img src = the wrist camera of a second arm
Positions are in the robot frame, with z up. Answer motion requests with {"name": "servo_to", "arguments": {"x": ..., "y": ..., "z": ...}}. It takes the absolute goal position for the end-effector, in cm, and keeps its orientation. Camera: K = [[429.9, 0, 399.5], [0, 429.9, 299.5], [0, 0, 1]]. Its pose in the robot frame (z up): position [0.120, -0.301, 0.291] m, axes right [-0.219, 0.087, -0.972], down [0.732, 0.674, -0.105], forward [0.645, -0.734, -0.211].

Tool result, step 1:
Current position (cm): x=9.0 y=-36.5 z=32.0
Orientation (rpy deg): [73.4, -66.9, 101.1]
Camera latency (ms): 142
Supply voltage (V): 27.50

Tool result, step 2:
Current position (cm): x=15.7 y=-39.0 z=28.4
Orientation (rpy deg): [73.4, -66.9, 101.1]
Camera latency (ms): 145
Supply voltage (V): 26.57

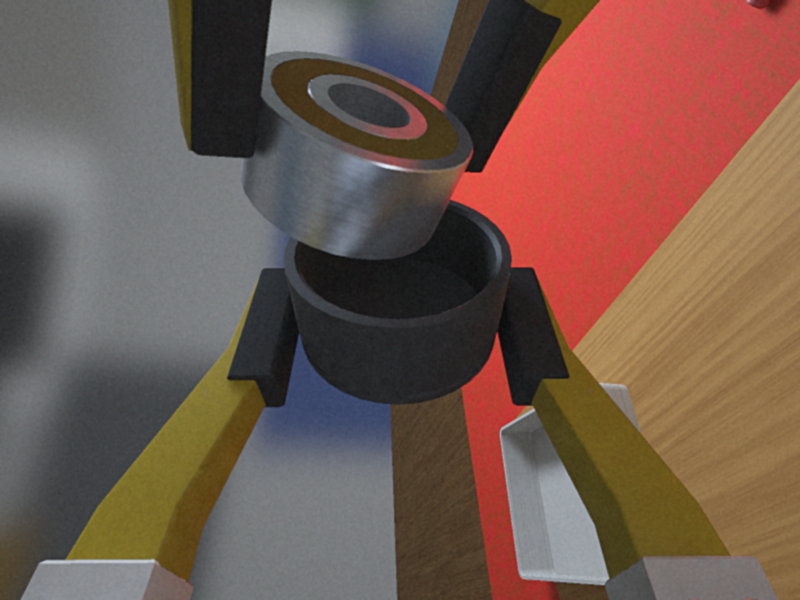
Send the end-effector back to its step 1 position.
{"name": "servo_to", "arguments": {"x": 9.0, "y": -36.5, "z": 32.0}}
